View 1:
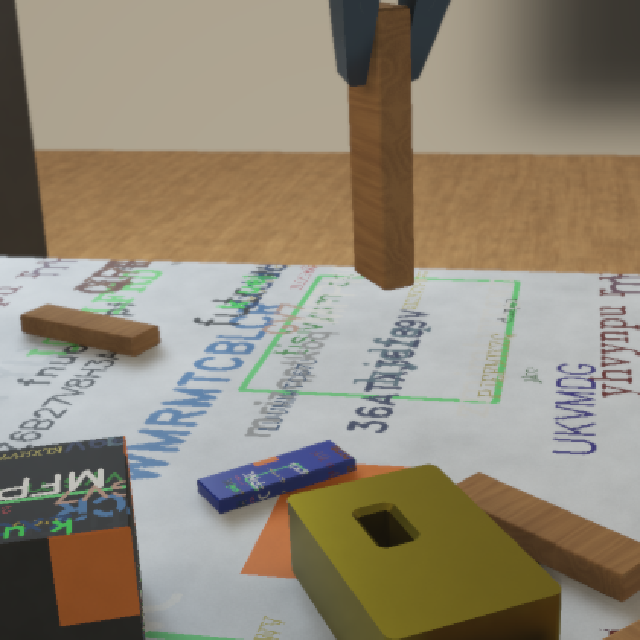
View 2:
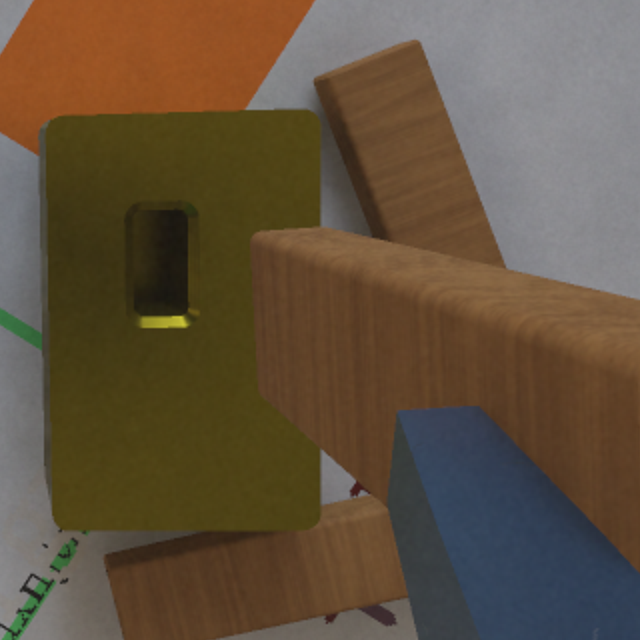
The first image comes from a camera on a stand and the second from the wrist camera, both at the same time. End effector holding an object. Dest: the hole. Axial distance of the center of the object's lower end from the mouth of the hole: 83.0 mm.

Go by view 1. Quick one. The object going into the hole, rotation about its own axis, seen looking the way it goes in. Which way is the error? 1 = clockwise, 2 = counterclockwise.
2

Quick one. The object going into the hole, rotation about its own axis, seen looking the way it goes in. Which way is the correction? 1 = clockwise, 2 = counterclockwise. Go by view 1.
1

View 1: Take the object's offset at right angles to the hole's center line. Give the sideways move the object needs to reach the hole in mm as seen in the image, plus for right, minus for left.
-1.7 mm

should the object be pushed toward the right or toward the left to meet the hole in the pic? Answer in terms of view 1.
toward the left

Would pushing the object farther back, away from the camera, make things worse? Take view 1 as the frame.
Yes

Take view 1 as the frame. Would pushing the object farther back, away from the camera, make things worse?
Yes
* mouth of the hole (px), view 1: [385, 524]
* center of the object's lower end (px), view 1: [384, 278]
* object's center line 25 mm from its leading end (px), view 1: [382, 199]
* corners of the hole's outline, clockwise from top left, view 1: [355, 511], [387, 504], [416, 536], [383, 545]
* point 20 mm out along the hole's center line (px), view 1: [383, 469]
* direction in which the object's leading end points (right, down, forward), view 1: [0.03, 0.94, 0.33]
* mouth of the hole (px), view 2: [162, 264]
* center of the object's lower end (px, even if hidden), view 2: [294, 312]
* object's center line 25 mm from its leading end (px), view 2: [365, 350]
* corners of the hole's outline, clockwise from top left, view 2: [133, 211], [189, 209], [190, 317], [135, 318]
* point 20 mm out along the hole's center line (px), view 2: [180, 276]
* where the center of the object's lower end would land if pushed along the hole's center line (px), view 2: [176, 250]
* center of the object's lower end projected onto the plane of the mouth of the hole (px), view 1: [390, 517]

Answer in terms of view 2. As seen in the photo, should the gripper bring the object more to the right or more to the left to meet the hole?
It should bring it more to the left.
